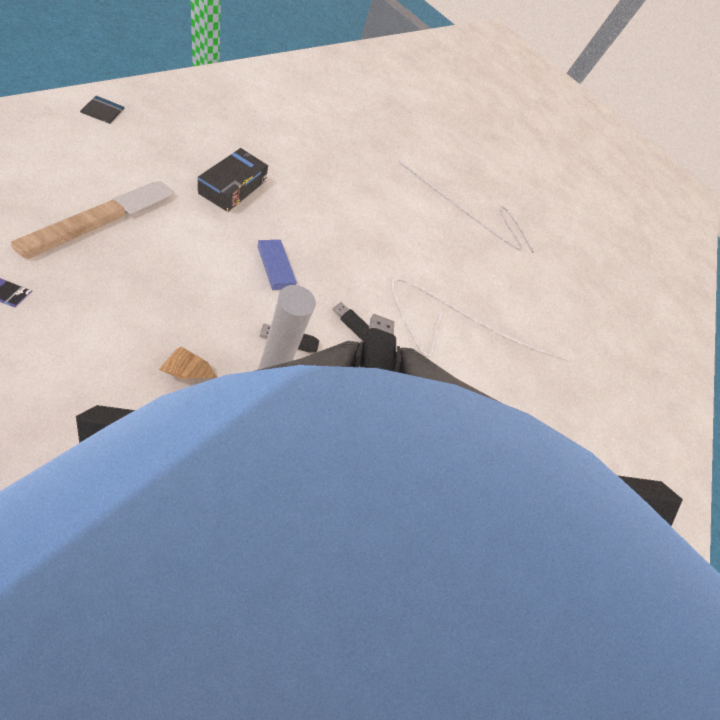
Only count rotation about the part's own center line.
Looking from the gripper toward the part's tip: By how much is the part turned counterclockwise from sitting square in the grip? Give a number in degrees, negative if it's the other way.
-19

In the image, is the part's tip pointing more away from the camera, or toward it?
Away
